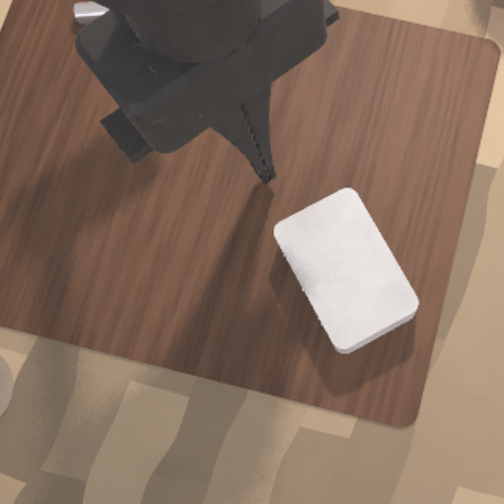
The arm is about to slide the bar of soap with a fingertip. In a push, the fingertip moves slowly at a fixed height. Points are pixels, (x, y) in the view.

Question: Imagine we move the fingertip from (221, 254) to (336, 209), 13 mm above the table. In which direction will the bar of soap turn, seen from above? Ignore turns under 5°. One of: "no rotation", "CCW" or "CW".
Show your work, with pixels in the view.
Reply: In the view, it goes mostly right.
The center of mass is at (346, 271).
The push's line passes above the center of mass.
Pushing right, above the center of mass, turns it clockwise.
Answer: CW
